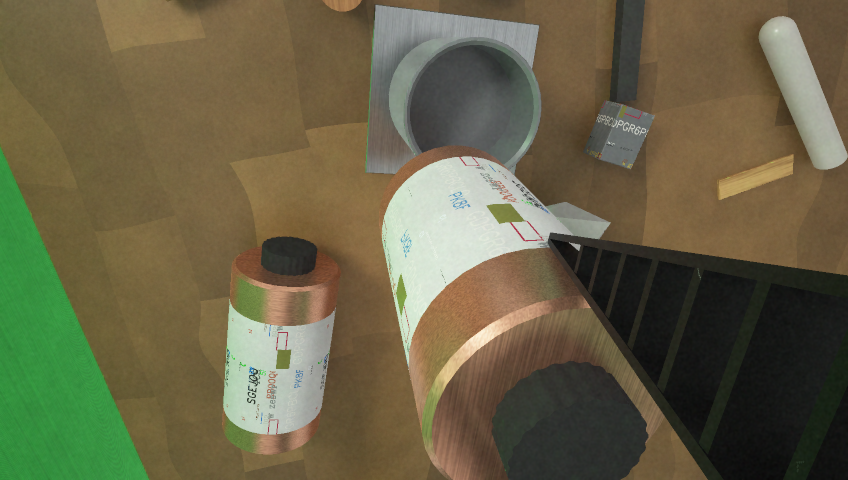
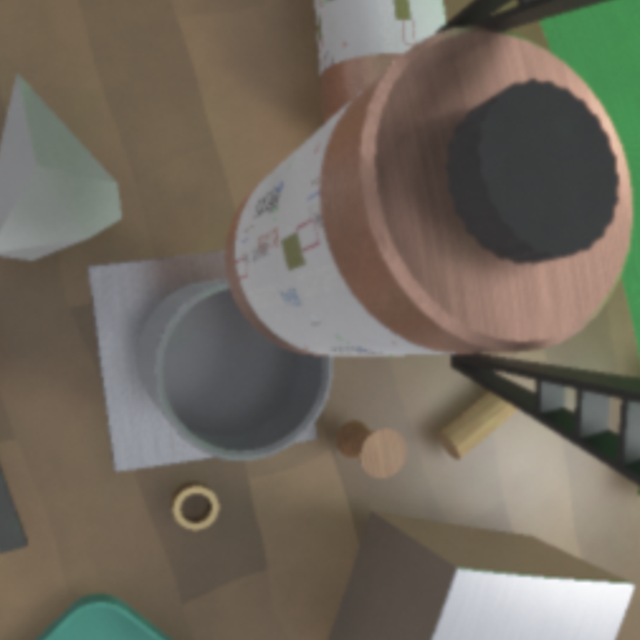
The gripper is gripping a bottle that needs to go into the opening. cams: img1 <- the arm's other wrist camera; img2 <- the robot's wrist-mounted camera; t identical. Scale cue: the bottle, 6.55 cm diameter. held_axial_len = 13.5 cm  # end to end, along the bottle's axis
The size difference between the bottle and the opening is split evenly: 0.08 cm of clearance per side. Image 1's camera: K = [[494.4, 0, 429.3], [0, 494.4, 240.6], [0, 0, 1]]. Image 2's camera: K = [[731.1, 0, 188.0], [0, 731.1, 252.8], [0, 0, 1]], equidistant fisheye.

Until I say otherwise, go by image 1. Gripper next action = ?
Swing the bottle's rear end 4° toward the top of the picture, pivoting on its leading end. Shift the bottle 22.8 mm to the right and 38.2 mm toward the top of the picture. Then push it straight in.
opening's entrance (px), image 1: (474, 114)
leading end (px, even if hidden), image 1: (449, 214)
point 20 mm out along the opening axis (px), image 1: (485, 119)
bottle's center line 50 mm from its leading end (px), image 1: (478, 267)
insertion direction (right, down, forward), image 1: [-0.19, -0.37, 0.91]
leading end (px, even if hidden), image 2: (316, 259)
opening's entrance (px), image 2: (246, 370)
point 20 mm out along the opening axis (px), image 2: (258, 375)
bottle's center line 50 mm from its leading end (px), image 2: (372, 237)
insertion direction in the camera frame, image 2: [-0.16, 0.06, 0.99]
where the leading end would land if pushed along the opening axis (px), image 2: (279, 265)
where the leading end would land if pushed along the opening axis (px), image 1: (431, 187)

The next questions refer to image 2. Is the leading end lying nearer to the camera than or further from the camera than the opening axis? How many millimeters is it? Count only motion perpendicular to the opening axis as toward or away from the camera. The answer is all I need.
further, 8.5 mm

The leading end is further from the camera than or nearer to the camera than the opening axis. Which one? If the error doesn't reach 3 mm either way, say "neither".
further

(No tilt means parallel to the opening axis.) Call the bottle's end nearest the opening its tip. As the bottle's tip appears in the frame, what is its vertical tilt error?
Tip tilted down

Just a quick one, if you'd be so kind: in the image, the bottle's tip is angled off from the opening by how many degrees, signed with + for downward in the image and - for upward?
+4°
